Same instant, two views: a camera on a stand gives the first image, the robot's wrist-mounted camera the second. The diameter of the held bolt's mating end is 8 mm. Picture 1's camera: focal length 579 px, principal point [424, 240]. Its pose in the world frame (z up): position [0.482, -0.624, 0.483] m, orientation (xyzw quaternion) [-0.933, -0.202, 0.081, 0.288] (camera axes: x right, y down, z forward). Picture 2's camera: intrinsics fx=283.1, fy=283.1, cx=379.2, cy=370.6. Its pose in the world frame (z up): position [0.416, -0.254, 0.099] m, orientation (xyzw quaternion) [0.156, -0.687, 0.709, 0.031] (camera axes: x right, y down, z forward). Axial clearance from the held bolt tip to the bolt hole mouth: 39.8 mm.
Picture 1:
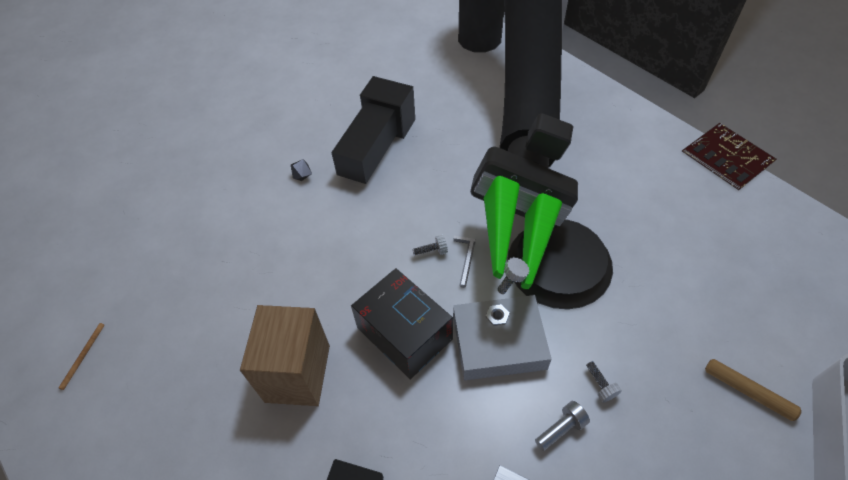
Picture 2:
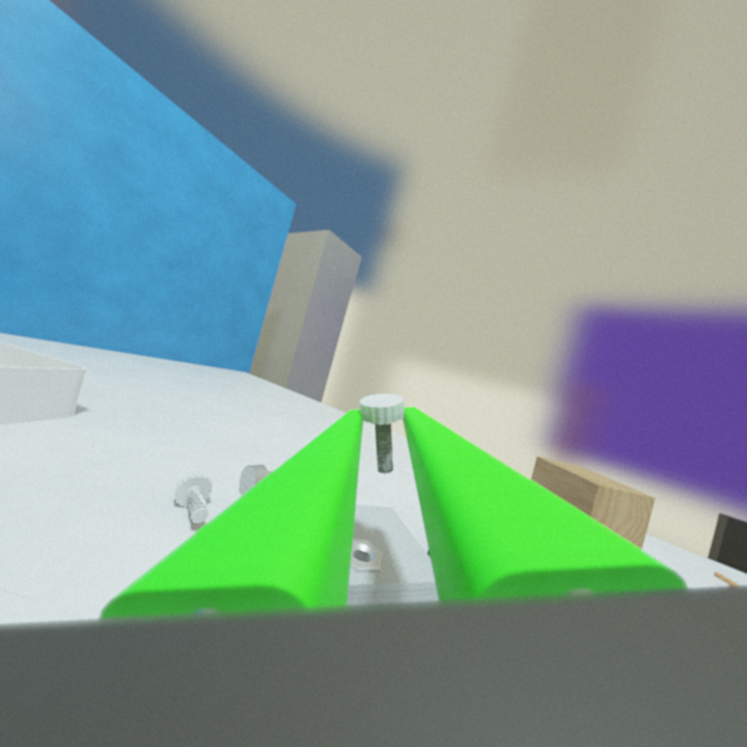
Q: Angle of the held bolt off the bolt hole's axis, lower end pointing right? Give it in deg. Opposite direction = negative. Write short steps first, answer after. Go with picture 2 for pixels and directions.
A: Lower end at [385, 470]
30 mm back along its center line: [382, 407]
If it were straight, that would be at [402, 406]
The difference has a component of 19.2 px left
At about 2.25 px/mm, that's 19.2 / 2.25 = 8.5 mm
Its top leans asin(8.5 / 30) = 16° that way, so its lower end points right
Answer: +16
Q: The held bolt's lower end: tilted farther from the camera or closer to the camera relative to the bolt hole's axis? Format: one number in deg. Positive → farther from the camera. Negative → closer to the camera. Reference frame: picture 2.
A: +14
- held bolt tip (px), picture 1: [501, 290]
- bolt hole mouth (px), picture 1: [497, 314]
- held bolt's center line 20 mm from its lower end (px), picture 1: [511, 276]
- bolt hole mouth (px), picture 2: [362, 552]
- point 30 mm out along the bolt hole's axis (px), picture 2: [379, 489]
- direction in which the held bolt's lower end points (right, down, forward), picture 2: [0.05, 0.98, 0.19]
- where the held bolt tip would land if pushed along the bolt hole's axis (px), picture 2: [362, 554]
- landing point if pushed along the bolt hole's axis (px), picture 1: [498, 312]
